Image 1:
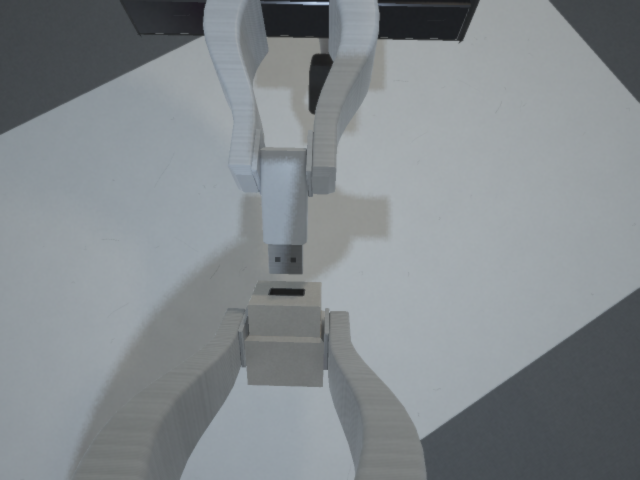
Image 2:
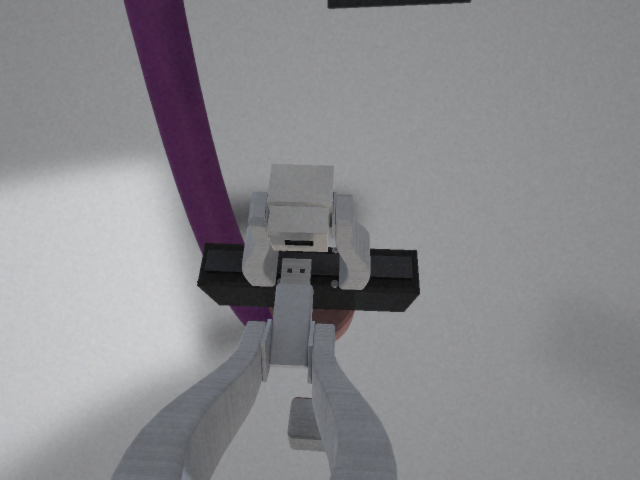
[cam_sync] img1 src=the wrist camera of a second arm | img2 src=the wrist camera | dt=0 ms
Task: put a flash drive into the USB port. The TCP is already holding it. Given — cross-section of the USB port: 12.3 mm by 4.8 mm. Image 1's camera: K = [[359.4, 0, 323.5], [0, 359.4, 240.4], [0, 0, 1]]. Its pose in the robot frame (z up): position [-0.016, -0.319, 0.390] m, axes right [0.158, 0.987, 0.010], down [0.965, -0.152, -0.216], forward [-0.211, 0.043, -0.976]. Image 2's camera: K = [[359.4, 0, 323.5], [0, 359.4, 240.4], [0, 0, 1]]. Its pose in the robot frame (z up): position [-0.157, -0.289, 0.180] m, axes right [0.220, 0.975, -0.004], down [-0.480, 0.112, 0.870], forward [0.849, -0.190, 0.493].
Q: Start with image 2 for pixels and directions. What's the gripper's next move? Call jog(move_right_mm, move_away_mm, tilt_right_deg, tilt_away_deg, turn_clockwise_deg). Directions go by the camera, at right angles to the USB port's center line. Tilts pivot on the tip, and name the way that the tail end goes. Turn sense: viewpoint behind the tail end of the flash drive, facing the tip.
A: jog(0.0, 0.0, 0, 0, 0)

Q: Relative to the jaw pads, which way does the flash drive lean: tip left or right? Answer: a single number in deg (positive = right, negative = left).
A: 0
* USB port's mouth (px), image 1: [286, 292]
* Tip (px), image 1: [286, 271]
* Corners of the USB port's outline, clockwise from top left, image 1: [271, 288], [304, 289], [303, 295], [269, 294]
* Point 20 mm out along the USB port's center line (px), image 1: [285, 241]
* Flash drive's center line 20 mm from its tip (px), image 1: [285, 218]
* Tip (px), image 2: [297, 260]
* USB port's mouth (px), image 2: [298, 242]
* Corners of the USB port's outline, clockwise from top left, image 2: [284, 239], [312, 240], [313, 245], [285, 244]
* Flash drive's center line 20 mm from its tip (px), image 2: [293, 306]
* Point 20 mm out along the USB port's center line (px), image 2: [295, 286]
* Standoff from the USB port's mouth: 8.3 mm
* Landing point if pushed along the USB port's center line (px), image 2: [298, 242]
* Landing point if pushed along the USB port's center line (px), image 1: [286, 292]
